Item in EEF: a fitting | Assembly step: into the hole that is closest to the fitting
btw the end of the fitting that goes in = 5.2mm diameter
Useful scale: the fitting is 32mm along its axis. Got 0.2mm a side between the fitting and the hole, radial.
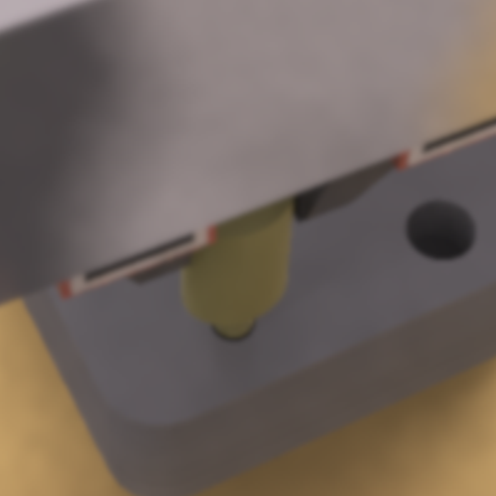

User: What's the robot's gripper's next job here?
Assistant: It's lined up and straight, so guide it straight in.

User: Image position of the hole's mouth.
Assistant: (232, 321)

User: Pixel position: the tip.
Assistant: (233, 320)

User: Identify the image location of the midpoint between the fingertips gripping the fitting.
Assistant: (237, 229)

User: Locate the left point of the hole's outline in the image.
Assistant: (211, 320)

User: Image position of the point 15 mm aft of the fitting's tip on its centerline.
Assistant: (235, 264)

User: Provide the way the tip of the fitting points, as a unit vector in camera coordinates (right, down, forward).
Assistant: [0.04, 0.52, 0.85]

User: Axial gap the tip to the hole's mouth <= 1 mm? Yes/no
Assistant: yes

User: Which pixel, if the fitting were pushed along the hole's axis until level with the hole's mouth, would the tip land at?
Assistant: (233, 321)

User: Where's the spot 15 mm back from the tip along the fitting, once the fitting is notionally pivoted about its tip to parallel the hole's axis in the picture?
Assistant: (235, 264)
